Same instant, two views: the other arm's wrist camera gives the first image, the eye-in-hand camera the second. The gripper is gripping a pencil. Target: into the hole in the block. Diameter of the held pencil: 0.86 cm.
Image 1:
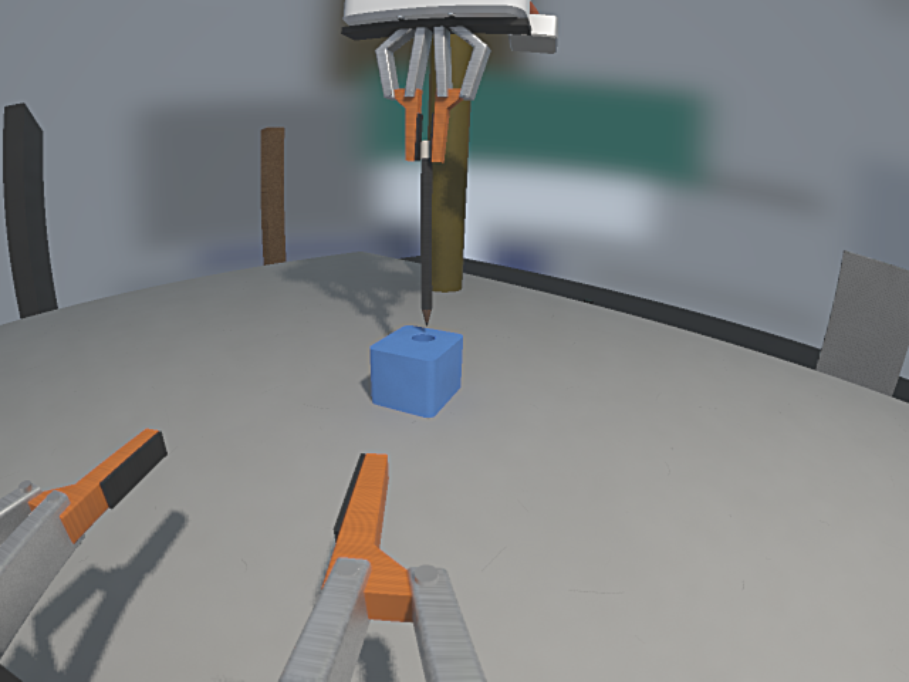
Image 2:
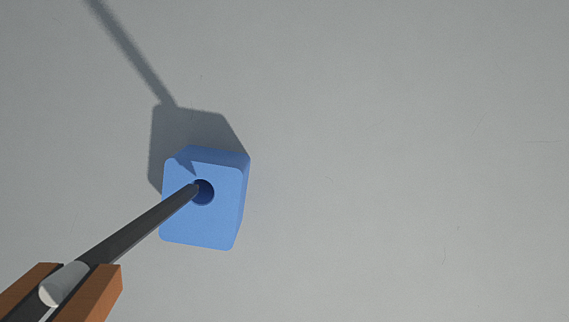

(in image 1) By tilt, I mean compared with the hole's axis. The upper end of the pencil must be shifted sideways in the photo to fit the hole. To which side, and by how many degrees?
Right, 2°
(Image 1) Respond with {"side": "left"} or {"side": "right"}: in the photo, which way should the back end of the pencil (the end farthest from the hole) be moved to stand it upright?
{"side": "right"}
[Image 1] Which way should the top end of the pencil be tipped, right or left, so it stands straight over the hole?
It should be tipped right.
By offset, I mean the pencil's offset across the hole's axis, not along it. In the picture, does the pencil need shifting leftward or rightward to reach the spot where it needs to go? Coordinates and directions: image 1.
It needs shifting leftward.
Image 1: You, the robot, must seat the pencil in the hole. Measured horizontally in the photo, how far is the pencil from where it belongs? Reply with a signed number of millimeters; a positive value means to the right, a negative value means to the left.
+2.4 mm
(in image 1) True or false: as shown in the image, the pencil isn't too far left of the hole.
True
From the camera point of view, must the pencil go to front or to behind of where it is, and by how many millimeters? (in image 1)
To front, 5.9 mm
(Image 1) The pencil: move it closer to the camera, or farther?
Closer
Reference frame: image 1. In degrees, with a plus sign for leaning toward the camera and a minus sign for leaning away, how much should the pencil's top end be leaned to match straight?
+5°
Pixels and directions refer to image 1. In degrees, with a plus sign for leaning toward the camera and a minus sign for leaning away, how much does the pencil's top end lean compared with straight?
-5°
